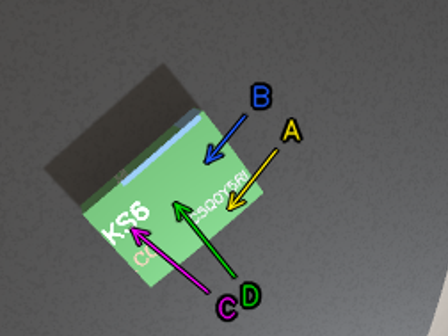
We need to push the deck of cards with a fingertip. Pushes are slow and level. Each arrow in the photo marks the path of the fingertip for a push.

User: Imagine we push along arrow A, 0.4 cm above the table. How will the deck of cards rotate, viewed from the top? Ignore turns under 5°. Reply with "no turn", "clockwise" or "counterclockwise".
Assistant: clockwise
